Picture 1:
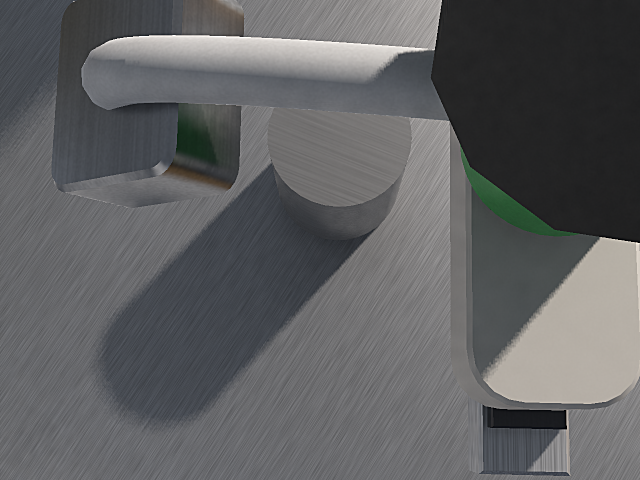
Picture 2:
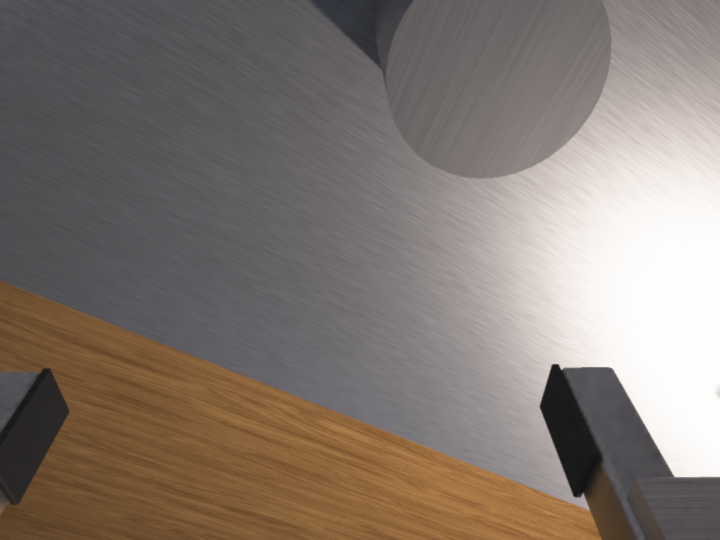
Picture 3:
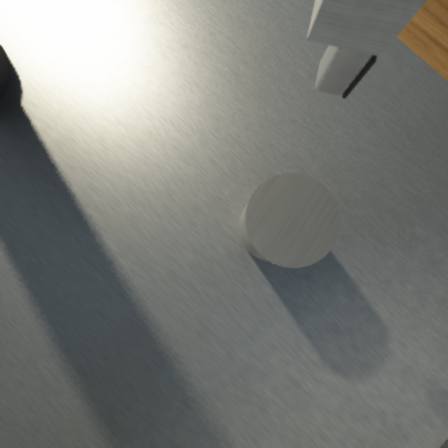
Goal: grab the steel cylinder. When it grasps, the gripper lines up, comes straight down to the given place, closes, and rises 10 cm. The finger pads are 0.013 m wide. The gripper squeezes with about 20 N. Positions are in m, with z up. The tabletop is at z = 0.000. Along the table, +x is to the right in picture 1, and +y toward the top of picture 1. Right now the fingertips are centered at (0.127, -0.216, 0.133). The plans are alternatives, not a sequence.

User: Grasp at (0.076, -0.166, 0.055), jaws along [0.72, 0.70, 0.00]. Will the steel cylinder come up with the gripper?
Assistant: Yes.

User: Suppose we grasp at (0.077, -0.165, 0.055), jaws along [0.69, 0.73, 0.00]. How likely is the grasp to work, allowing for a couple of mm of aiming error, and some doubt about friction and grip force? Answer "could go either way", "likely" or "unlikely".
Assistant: likely

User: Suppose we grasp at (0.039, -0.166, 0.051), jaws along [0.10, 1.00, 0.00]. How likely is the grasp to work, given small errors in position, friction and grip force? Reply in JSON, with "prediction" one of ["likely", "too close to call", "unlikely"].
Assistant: {"prediction": "unlikely"}

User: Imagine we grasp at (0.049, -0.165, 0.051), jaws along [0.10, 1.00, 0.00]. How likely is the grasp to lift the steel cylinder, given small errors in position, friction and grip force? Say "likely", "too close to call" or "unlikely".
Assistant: unlikely

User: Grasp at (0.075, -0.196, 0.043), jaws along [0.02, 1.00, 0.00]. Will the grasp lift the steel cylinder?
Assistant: No.

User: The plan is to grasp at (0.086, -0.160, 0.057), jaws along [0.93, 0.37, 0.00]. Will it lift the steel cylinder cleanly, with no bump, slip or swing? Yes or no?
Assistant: Yes

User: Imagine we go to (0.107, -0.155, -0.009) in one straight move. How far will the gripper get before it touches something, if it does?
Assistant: About 0.124 m

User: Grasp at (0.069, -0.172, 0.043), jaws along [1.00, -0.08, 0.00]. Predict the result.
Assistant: It's held firmly, and lifts cleanly.

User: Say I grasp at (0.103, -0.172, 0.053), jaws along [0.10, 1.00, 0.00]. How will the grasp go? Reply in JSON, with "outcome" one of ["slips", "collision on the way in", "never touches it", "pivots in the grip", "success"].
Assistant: {"outcome": "slips"}

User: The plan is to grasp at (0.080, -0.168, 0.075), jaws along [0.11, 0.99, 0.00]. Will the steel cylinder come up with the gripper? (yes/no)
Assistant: no
